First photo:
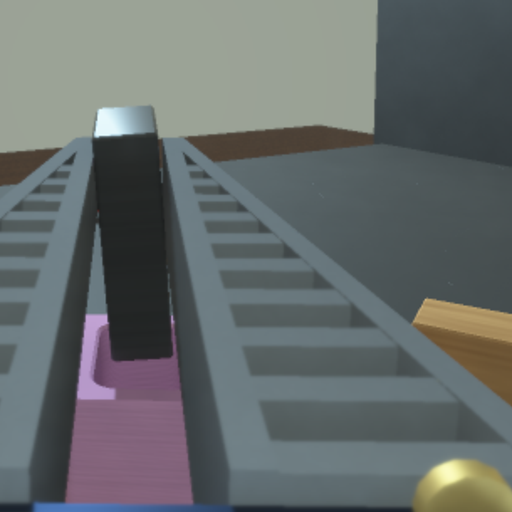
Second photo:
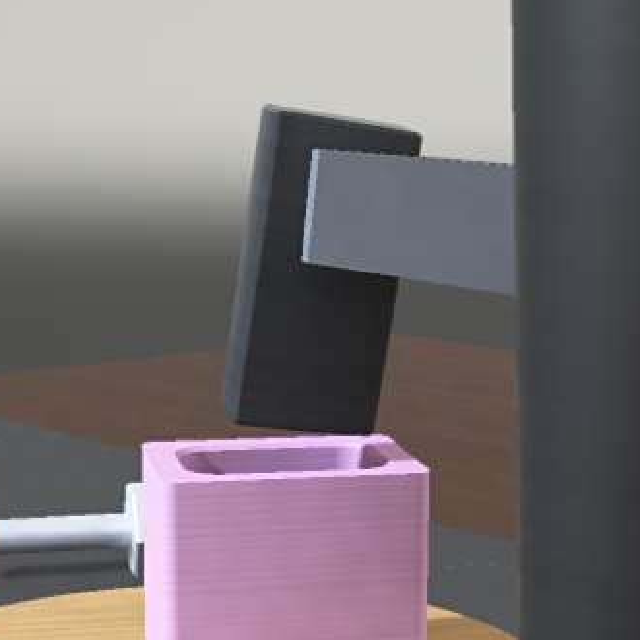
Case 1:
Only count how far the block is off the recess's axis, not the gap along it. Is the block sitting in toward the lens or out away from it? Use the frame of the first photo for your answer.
in
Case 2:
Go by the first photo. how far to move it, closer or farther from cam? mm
farther, 1.8 mm
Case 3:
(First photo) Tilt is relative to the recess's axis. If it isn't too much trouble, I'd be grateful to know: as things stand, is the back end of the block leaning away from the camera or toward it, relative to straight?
Toward
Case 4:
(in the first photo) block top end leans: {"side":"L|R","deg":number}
{"side":"L","deg":4.4}
